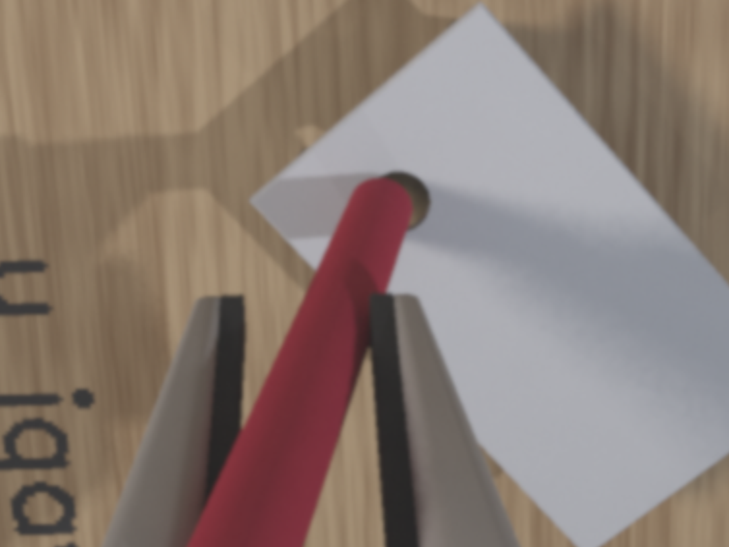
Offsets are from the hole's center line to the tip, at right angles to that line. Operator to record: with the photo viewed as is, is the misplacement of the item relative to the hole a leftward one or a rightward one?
Leftward
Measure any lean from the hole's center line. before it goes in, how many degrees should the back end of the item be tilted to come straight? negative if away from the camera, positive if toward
+5°
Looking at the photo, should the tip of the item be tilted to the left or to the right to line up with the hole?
To the left.
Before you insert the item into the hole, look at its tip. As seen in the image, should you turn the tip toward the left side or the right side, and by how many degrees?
The left side, 12 degrees
